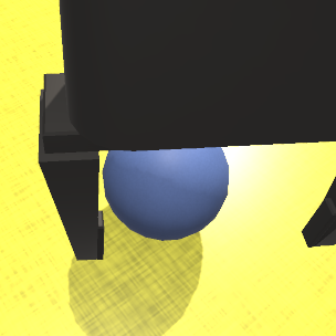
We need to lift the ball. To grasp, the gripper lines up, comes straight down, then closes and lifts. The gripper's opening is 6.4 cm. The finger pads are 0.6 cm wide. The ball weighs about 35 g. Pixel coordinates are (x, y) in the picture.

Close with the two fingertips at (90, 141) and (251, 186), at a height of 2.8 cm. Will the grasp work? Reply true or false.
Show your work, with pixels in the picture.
Way in: clear.
The fingers overlap it by 2.0 cm from their tips.
Width at the pads: 4.6 cm
Once gripped, the pads press on it about 15° from head-on.
Weight: about 35 g
Center of mass: (164, 177), 0.4 cm horizontally from the middle of where it's gripped
The pads can hold that.
Answer: true
